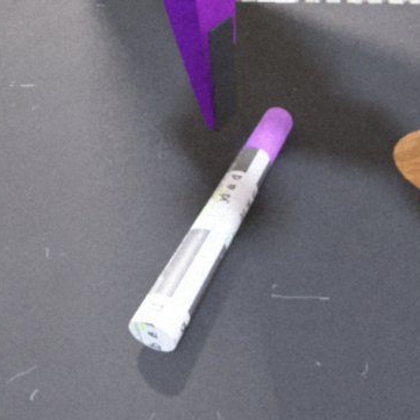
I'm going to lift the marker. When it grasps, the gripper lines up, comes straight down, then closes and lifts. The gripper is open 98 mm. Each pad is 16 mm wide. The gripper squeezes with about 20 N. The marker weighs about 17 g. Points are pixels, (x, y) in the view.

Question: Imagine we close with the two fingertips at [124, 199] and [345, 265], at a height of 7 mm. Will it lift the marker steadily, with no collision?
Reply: Yes.
